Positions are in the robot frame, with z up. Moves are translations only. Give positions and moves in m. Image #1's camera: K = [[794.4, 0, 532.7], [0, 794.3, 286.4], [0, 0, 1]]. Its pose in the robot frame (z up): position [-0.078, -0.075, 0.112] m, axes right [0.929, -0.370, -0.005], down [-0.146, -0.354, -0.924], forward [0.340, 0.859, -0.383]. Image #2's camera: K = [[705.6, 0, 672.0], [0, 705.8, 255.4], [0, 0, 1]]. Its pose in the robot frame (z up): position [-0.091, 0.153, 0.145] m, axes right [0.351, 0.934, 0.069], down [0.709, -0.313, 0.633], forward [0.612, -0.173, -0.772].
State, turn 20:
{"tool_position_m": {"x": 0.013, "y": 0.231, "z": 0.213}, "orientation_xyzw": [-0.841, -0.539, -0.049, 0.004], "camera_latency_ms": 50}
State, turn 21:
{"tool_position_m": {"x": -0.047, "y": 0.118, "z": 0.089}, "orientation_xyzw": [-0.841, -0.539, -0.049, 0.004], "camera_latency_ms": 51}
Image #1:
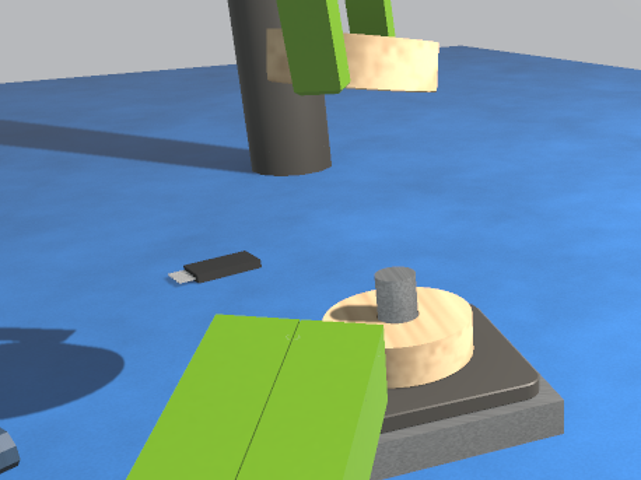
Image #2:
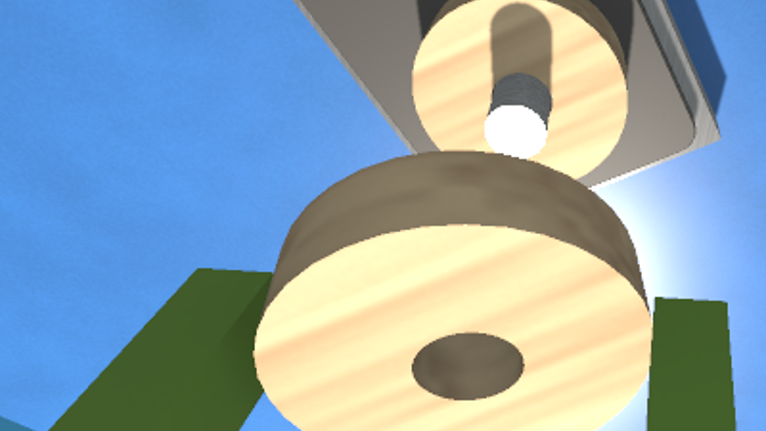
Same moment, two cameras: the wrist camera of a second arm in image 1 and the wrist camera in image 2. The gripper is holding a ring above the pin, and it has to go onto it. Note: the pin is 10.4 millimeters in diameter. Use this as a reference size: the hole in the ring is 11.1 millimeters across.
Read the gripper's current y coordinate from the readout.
0.118
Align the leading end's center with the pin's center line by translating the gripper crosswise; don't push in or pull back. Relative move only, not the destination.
{"x": 0.006, "y": -0.003, "z": 0.000}
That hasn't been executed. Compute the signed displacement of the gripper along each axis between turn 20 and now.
{"x": -0.060, "y": -0.113, "z": -0.124}
